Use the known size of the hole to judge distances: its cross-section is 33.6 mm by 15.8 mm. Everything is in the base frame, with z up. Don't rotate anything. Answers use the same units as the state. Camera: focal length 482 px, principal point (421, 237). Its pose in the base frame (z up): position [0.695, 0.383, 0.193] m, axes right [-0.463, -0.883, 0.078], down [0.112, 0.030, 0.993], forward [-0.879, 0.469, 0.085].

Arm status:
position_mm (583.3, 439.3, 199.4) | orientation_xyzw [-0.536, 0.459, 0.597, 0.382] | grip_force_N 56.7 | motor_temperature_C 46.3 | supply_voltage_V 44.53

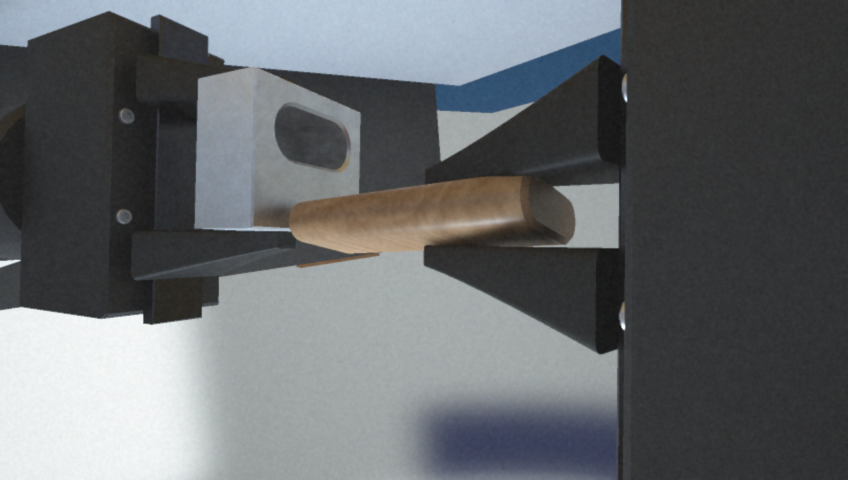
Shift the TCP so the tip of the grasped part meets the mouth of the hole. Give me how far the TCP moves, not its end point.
(-3.4, 2.8, -27.5)

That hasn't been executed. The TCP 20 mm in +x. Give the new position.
(603.3, 439.3, 199.4)
